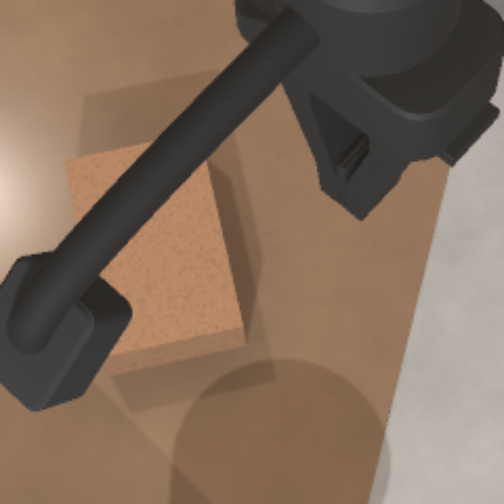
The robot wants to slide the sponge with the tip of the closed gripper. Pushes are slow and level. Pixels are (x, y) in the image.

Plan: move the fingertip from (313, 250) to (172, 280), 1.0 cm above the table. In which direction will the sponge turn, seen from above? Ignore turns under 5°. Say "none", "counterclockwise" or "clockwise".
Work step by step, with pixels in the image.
In the image, it goes mostly left.
The center of mass is at (155, 252).
The push's line passes below the center of mass.
Pushing left, below the center of mass, turns it clockwise.
Answer: clockwise
